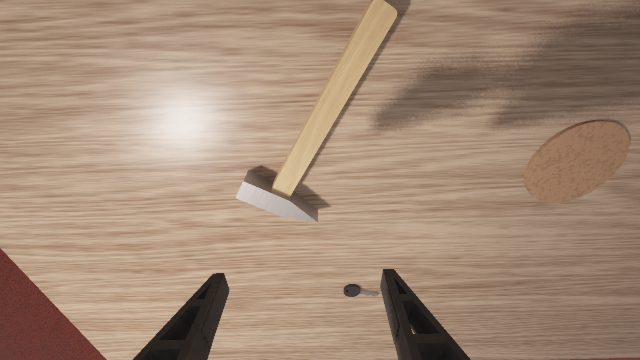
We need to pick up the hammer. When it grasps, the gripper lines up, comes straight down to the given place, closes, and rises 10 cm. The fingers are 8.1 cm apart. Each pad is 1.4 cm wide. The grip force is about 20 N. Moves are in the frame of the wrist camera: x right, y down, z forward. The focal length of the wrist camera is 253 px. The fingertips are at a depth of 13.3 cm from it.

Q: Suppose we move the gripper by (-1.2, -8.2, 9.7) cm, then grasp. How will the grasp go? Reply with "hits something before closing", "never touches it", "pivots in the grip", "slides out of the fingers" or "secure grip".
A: secure grip

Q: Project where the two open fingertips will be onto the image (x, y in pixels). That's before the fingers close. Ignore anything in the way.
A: (253, 148) and (342, 146)

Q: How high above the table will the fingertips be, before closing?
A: 0.7 cm

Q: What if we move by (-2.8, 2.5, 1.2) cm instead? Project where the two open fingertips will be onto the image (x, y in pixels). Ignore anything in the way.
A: (185, 317) and (326, 314)

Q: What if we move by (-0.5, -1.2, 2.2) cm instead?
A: (232, 248) and (364, 245)
